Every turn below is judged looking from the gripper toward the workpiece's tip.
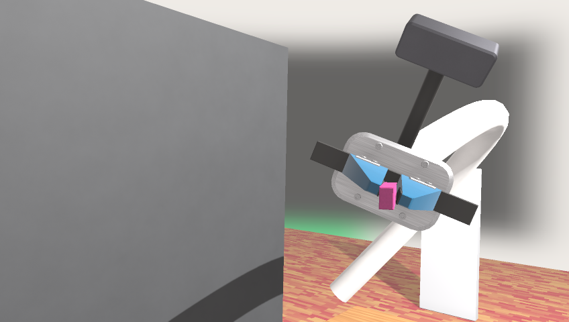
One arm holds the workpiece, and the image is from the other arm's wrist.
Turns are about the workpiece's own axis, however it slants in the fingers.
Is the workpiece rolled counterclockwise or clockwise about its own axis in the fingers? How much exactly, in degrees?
21.0° clockwise

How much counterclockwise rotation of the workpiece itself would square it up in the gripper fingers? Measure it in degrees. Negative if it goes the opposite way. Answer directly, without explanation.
21.0
